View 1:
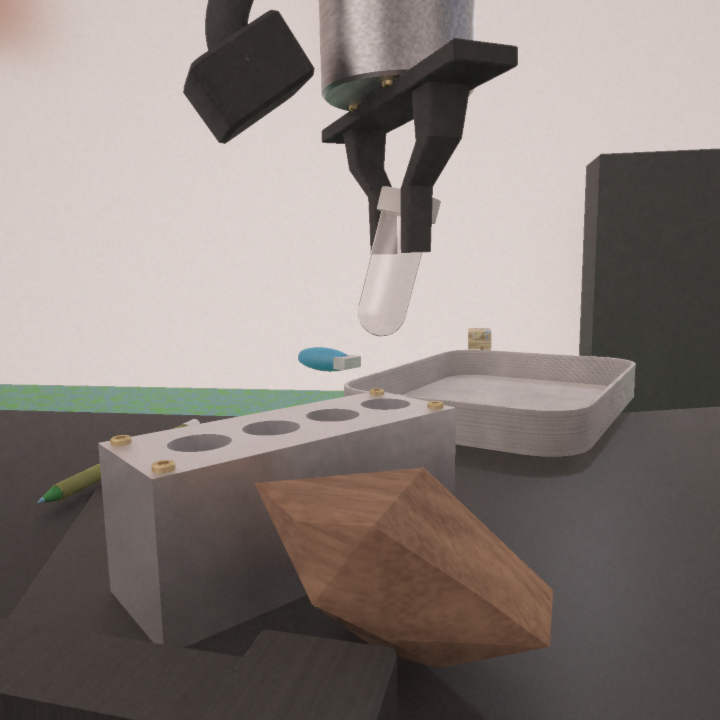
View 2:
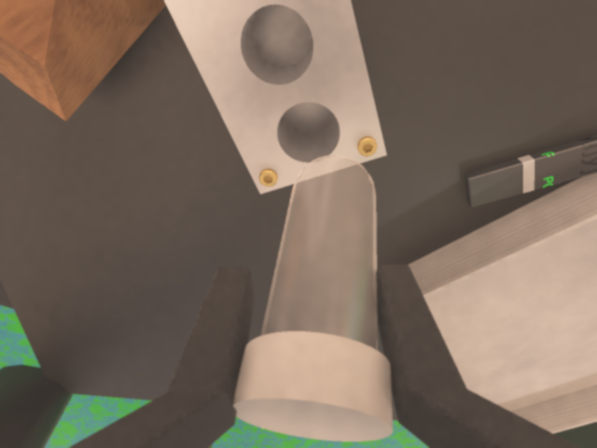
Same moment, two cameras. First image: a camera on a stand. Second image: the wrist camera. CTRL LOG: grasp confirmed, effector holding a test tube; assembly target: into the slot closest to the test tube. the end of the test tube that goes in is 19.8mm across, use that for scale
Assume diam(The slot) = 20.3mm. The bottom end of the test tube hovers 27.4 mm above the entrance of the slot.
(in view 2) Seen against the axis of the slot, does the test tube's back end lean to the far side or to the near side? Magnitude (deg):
far side, 12°

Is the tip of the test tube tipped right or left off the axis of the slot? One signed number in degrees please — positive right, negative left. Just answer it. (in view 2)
8

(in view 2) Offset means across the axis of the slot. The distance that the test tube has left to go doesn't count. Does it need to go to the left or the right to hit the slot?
left

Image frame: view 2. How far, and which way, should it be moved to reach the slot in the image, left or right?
7.0 mm left

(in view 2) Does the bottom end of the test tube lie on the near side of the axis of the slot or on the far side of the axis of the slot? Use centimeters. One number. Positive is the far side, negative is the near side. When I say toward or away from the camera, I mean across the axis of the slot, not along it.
-0.04
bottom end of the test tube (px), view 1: [375, 335]
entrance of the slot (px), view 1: [385, 403]
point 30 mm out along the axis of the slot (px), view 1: [384, 330]
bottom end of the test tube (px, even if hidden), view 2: [336, 170]
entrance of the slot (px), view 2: [308, 134]
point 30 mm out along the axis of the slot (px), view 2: [309, 179]
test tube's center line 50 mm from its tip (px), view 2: [315, 373]
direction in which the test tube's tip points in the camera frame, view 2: [0.12, -0.74, 0.66]
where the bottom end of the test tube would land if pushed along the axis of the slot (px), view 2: [330, 130]
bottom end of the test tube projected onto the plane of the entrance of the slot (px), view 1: [376, 400]
